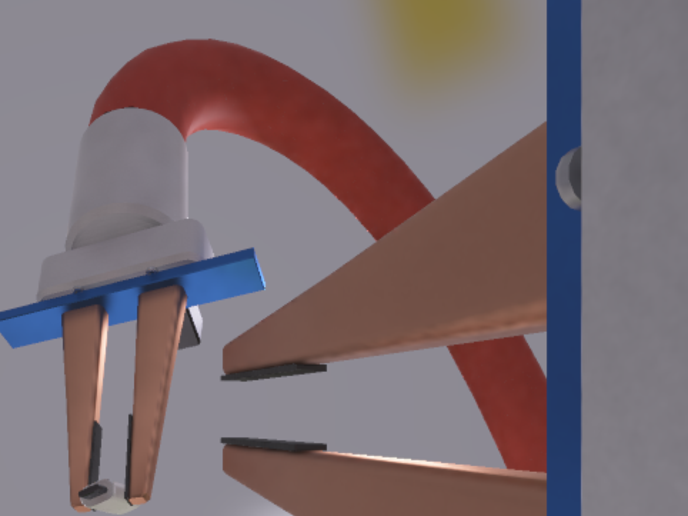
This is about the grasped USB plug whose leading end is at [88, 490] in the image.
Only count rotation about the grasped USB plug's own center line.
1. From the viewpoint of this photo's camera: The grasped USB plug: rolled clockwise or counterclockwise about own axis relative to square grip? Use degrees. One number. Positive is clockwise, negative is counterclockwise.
-14
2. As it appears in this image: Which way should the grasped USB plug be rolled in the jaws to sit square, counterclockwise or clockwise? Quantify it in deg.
Clockwise, 14°
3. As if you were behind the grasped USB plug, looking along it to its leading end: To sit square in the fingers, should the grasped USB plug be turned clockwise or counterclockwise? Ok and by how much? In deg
Counterclockwise, 14°
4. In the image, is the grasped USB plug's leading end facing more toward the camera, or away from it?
Toward
